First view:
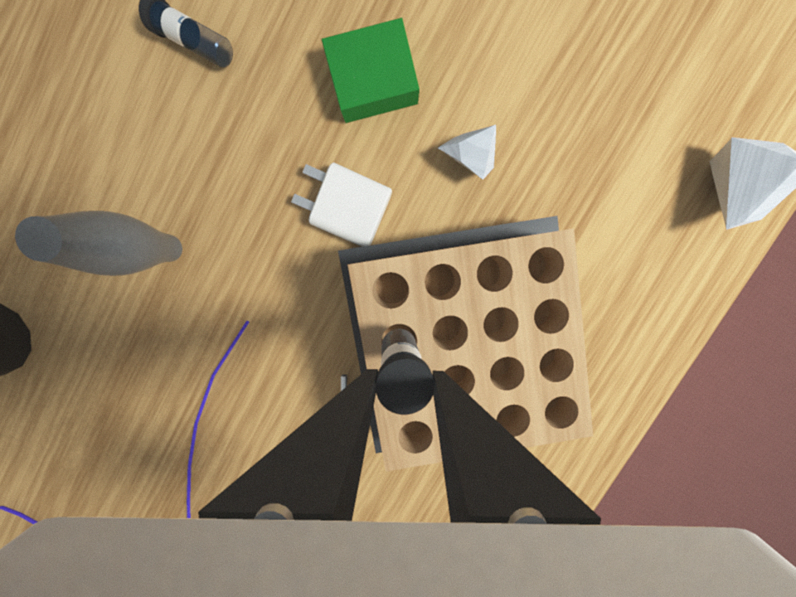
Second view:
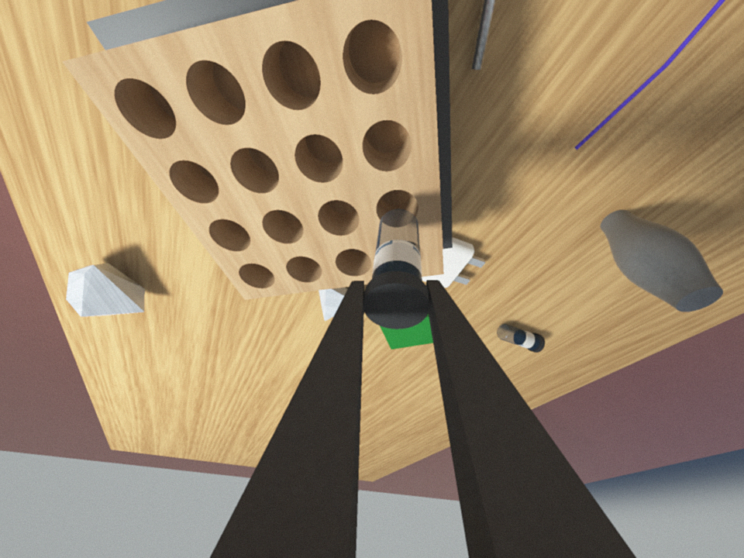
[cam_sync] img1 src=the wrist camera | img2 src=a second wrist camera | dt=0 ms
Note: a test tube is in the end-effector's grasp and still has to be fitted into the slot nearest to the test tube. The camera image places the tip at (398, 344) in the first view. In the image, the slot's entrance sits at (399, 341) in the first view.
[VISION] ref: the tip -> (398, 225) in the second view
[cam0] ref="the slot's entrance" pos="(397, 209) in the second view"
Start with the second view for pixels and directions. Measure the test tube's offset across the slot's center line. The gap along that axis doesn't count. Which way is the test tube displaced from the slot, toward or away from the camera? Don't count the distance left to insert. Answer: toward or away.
away
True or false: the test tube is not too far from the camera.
False
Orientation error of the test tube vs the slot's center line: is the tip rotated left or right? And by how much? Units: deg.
3 degrees right
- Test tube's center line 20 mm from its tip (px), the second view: (397, 252)
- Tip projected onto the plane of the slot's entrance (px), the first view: (398, 339)
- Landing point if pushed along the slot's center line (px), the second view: (397, 211)
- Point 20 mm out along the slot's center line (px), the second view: (398, 234)
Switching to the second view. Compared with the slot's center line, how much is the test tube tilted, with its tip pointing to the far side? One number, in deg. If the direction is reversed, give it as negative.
3
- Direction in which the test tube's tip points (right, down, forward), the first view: [-0.09, -0.16, 0.98]
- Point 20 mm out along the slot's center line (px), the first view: (399, 351)
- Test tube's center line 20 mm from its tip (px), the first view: (400, 358)
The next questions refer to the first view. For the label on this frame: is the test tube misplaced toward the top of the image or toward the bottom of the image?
Top
